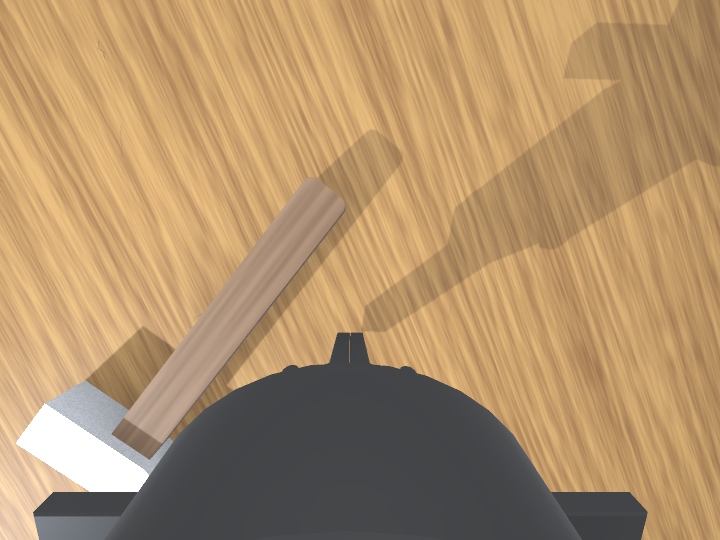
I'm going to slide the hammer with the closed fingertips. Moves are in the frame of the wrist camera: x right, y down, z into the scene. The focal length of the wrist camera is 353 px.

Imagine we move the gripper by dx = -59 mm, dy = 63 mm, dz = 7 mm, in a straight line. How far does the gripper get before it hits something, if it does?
All the way

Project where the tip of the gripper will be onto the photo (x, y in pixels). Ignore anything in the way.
[229, 470]

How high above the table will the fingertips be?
8 mm

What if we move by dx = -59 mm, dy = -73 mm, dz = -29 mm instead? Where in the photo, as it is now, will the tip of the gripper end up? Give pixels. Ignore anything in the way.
[194, 171]
